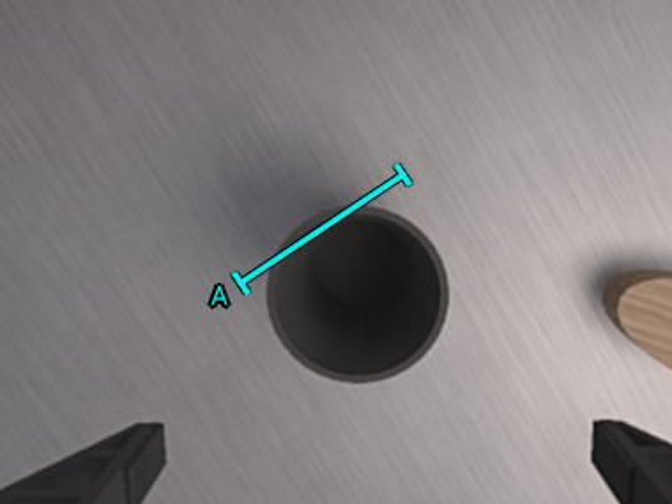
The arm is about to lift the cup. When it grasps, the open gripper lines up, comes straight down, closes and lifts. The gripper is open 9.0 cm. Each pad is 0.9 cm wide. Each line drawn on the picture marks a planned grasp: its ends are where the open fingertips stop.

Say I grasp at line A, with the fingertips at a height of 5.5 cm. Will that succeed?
No.
